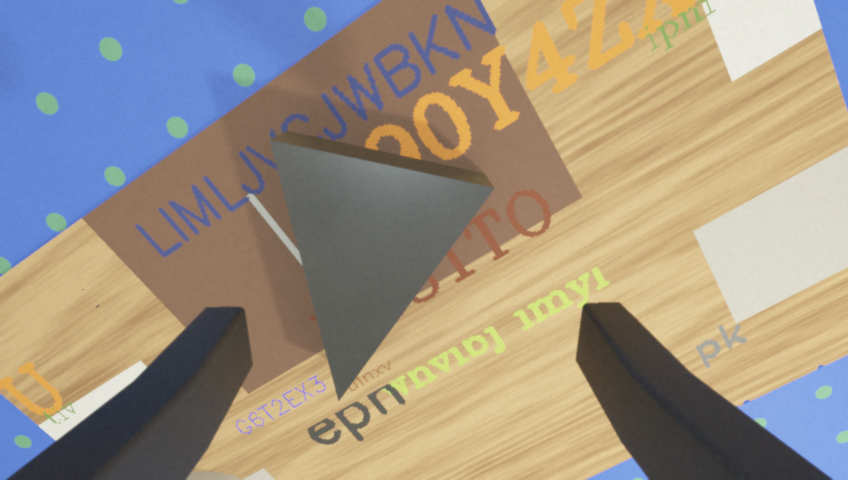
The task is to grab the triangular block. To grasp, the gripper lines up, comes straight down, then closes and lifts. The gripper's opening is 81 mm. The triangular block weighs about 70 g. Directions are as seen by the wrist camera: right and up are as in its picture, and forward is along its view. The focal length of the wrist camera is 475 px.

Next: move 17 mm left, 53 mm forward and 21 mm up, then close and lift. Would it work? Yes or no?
Yes

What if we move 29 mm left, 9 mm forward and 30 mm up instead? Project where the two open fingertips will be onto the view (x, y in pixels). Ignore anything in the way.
(151, 218) and (458, 216)

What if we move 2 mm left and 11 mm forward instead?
(256, 329) and (556, 325)

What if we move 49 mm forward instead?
(301, 308) and (532, 306)

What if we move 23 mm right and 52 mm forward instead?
(369, 307) and (596, 304)
